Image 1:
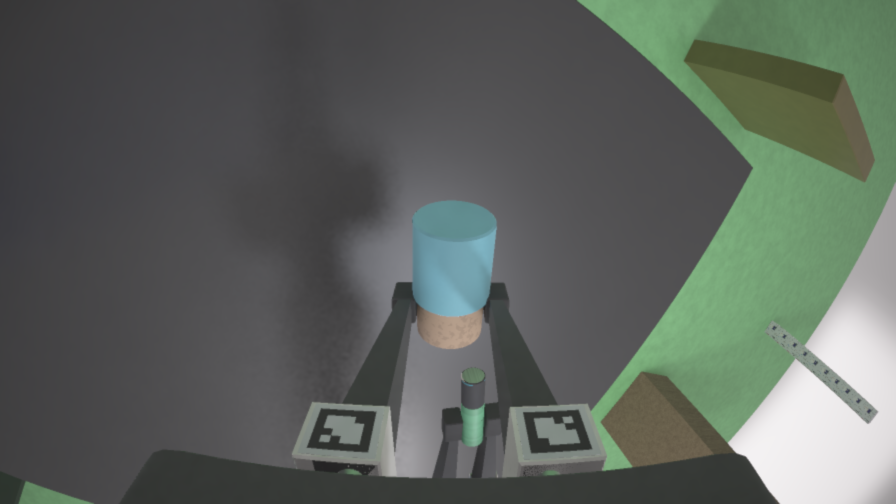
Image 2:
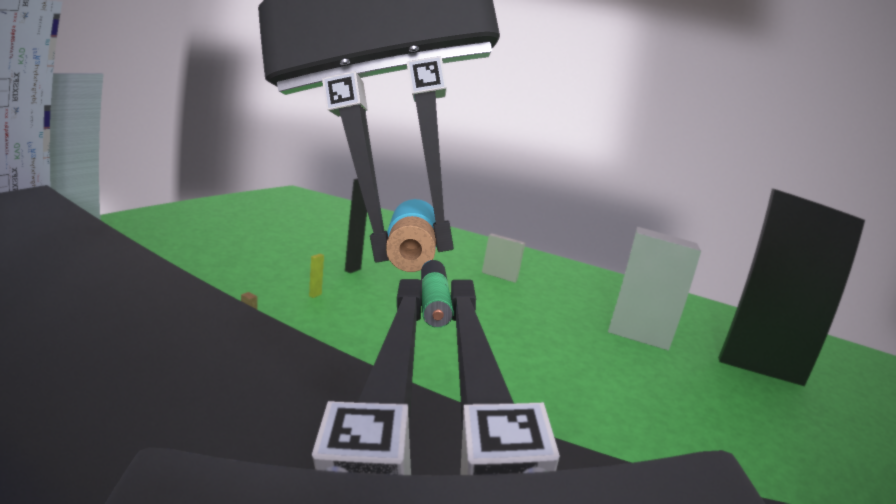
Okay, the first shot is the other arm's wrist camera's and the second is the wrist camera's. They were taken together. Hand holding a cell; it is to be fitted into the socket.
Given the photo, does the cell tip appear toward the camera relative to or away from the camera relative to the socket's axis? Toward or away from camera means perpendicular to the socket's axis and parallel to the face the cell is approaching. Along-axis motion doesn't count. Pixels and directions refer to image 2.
Toward
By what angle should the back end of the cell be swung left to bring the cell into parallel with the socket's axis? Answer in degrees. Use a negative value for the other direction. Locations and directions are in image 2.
+2
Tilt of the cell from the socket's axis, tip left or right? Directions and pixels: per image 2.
Left
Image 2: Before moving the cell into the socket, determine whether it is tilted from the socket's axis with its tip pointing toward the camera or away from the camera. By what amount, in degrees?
Away, 5 degrees
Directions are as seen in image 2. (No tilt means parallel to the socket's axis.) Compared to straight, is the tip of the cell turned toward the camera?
No
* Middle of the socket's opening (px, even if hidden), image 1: (449, 327)
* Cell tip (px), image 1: (473, 375)
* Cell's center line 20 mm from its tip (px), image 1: (472, 406)
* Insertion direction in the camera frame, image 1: [0.04, -0.84, -0.53]
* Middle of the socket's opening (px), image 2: (410, 249)
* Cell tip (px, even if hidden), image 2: (433, 271)
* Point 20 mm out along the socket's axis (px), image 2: (408, 265)
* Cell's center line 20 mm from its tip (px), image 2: (435, 288)
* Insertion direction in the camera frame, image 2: [-0.02, -0.36, 0.93]
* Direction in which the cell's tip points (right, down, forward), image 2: [-0.07, -0.29, 0.96]
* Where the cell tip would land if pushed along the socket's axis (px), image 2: (433, 248)
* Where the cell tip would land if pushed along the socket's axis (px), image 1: (478, 326)
